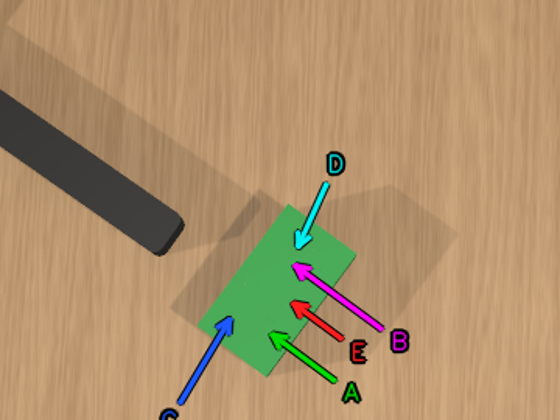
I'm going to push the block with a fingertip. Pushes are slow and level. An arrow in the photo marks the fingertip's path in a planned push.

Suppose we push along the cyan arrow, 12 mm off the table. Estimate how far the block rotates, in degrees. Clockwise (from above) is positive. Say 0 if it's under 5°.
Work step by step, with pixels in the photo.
The push goes from [326, 184] to [298, 246].
In the photo, it goes mostly down.
The center of mass is at [277, 291].
The push's line passes through the center of mass.
Pushing down, through the center of mass, slides it with almost no turn.
Answer: 0
